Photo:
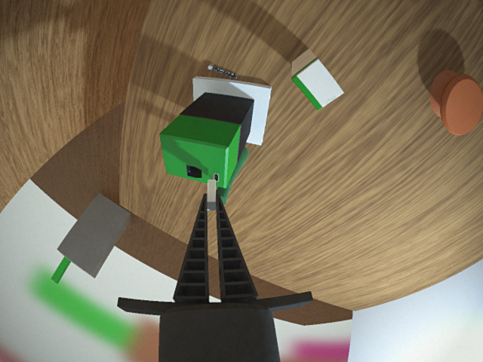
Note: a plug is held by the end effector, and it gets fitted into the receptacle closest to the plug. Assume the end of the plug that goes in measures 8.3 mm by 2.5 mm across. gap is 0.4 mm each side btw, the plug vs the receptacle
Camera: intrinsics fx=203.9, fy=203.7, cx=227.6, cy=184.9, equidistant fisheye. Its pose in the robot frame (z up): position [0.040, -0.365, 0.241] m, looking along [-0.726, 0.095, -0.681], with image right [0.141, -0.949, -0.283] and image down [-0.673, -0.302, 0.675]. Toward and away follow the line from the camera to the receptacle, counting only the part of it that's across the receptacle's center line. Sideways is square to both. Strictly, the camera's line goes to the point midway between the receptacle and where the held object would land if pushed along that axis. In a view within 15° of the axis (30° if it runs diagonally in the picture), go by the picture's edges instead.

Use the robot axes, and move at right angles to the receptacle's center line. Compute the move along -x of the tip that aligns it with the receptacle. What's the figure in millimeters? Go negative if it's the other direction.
1.4
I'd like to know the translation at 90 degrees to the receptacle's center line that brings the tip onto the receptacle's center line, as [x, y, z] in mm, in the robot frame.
[-1.4, -2.7, 0.0]
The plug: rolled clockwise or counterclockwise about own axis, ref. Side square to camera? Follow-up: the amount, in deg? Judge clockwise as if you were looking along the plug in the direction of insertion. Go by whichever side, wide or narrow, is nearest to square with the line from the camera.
Unclear from this view: somewhere between 5.0 deg clockwise and 31.0 deg counterclockwise. I'd look again from closer, or from another side.
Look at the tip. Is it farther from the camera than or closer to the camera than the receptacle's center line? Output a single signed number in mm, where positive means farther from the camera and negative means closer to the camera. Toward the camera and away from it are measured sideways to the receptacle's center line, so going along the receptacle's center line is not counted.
-0.7
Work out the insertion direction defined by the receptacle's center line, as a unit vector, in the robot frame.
[0.00, 0.00, -1.00]
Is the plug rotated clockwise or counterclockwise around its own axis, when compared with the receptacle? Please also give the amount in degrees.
Hard to tell from this view: probably between 16.0 deg clockwise and 20.0 deg counterclockwise. I'd look again from closer, or from another side.
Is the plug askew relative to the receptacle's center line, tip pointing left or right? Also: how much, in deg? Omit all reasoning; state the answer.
left, 17.5 deg
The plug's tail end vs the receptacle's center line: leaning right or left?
right
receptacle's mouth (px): (216, 177)
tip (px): (212, 178)
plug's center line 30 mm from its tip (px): (211, 205)
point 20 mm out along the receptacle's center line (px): (208, 193)
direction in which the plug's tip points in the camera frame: [-0.04, -0.71, 0.70]
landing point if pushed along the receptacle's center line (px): (213, 175)
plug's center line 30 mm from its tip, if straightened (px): (198, 204)
